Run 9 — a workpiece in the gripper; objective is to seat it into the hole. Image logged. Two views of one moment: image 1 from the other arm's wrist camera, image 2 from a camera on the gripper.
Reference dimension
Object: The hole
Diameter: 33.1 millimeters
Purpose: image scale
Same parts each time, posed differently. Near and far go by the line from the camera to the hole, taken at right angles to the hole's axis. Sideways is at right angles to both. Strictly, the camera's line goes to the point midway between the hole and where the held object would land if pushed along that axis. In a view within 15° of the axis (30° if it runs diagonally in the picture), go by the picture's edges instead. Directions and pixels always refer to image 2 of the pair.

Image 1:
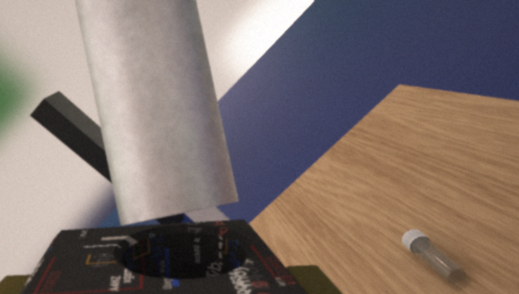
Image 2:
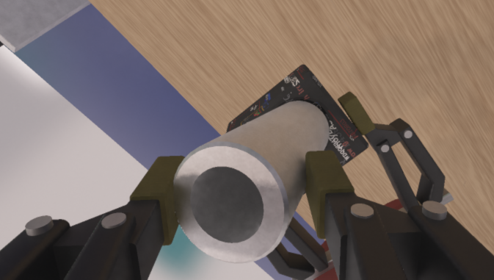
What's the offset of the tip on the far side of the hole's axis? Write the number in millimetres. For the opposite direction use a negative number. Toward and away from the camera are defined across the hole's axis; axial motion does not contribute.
-2.8

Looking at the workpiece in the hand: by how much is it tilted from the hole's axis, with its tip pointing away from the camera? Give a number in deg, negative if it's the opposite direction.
+14.5

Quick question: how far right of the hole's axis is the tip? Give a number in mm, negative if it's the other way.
-1.5
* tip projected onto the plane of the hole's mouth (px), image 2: (296, 125)
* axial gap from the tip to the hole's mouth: 8.5 mm

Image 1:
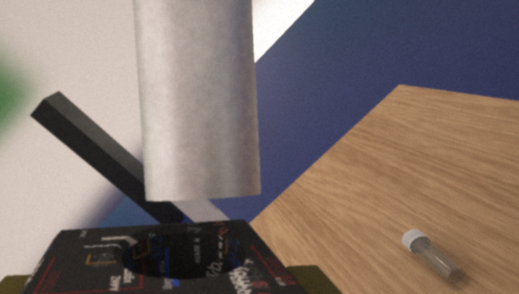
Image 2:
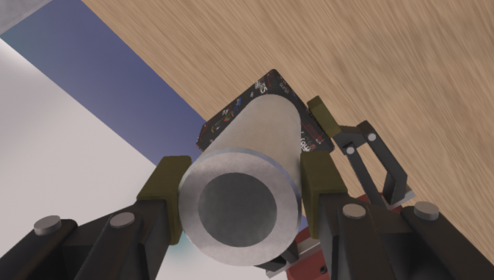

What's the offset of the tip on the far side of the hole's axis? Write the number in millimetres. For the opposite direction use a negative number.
-10.7

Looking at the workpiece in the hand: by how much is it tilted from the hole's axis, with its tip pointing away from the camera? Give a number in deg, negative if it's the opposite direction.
+10.5
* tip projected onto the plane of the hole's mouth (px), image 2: (269, 116)
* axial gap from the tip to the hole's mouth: 11.4 mm

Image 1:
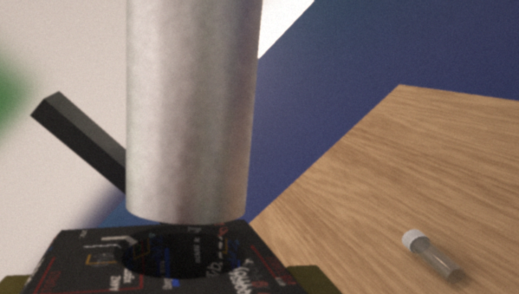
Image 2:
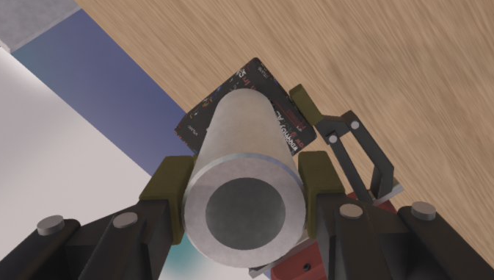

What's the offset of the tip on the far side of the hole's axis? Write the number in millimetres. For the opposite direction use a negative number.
-3.9

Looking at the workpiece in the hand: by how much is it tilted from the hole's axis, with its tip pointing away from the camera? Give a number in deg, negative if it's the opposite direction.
+3.5

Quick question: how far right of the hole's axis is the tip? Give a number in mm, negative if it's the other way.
-2.3
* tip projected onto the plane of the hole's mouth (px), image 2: (245, 112)
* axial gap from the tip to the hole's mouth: 10.0 mm

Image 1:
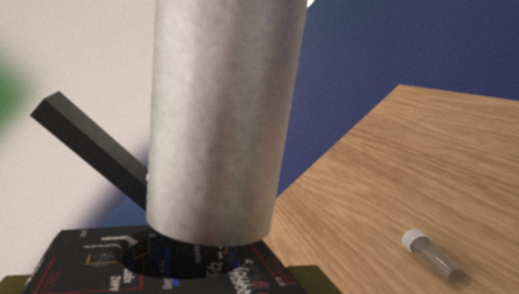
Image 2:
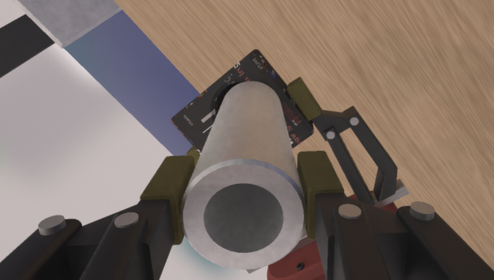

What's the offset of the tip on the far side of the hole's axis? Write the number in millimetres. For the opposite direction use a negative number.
-5.4

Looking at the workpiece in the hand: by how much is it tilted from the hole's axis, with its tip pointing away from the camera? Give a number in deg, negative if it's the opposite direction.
+3.3

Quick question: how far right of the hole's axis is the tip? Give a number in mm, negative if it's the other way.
+3.8
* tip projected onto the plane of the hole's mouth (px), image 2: (253, 106)
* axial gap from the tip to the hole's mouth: 7.9 mm

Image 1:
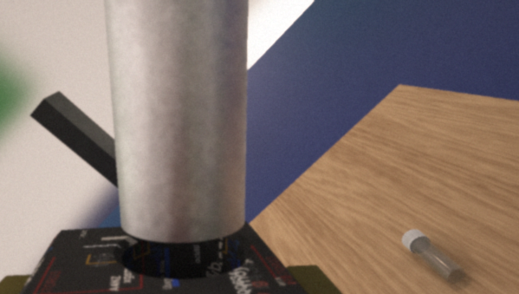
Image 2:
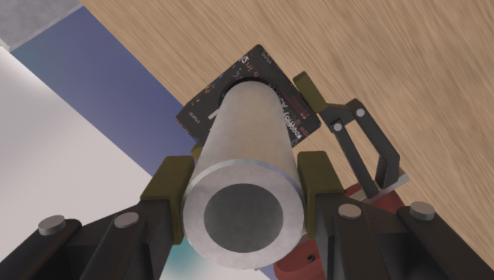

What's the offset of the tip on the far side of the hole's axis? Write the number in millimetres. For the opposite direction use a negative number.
0.0

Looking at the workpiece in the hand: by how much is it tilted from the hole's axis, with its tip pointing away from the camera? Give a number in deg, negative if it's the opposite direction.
0.0

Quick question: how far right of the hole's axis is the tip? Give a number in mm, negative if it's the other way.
0.0
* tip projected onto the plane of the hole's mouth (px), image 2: (251, 106)
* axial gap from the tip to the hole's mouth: 7.7 mm
